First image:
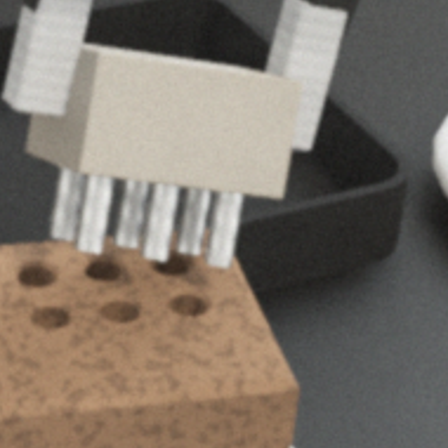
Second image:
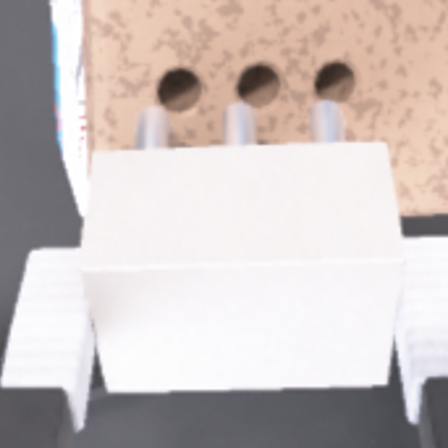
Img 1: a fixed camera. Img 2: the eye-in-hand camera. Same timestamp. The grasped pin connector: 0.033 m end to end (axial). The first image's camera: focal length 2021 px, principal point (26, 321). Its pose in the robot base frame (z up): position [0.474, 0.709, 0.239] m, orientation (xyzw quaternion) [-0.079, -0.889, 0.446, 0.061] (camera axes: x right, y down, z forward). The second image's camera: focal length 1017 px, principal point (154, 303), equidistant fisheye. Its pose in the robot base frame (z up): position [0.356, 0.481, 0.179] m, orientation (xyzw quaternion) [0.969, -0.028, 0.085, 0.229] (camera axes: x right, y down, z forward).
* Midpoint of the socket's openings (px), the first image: (111, 288)
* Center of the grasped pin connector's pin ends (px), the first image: (139, 251)
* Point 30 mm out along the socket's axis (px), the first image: (123, 138)
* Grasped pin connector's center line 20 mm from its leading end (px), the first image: (159, 134)
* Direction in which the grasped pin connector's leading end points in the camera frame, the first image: [-0.16, 0.97, 0.16]
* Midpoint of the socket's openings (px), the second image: (259, 126)
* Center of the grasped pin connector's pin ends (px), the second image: (240, 147)
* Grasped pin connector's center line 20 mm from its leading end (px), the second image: (243, 252)
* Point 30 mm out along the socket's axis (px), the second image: (325, 196)
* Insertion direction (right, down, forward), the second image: [-0.18, -0.44, 0.88]
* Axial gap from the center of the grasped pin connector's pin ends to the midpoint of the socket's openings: 6.7 mm
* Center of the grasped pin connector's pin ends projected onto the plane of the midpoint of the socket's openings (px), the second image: (229, 134)
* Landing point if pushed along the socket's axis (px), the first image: (136, 282)

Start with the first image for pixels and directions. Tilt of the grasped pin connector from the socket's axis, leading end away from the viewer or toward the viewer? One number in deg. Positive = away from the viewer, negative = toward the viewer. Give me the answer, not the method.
-27

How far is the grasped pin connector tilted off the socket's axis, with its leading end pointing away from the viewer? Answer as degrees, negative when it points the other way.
-27

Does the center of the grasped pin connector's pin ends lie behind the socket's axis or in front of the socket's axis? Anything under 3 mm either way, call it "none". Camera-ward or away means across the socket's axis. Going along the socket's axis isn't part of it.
none

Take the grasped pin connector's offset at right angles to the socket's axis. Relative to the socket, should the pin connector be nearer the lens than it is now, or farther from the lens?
Nearer

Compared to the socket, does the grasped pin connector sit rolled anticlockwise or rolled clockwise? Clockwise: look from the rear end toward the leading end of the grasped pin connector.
Anticlockwise

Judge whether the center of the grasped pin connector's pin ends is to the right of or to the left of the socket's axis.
Right

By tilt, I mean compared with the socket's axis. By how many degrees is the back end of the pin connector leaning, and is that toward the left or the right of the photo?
5°, toward the right.

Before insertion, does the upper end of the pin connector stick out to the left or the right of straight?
right
